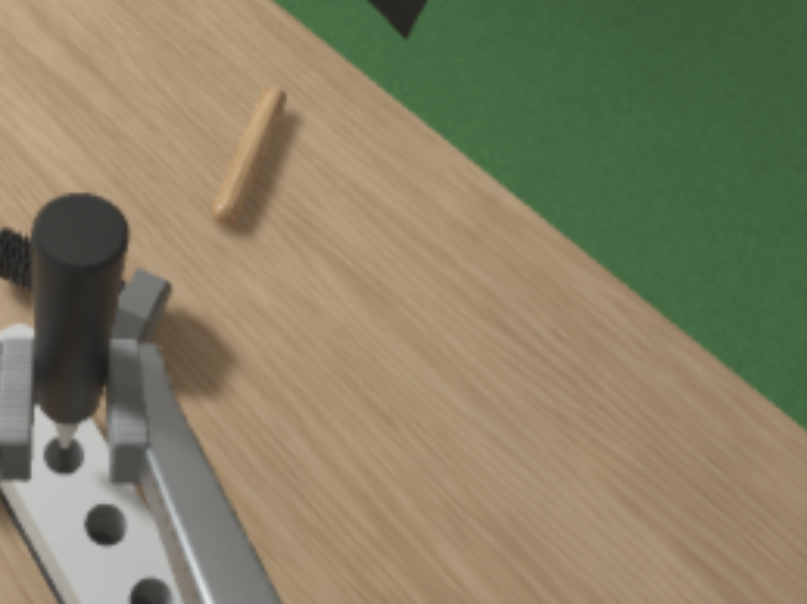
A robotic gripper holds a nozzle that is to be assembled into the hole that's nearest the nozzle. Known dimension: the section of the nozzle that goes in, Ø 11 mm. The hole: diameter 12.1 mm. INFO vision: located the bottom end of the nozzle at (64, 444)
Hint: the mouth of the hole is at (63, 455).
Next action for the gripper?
It's lined up and straight, so guide it straight in.
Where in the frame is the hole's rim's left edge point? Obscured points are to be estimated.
(43, 453)
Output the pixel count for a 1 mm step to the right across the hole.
3.4
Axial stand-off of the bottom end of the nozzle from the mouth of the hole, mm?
Hard to tell at this size: about 3 to 27 mm. A closer look would settle it.
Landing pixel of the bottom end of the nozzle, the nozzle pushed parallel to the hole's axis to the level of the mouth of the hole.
(63, 456)
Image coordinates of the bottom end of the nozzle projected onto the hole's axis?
(64, 443)
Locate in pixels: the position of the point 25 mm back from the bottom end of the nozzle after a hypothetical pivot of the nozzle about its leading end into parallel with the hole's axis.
(67, 413)
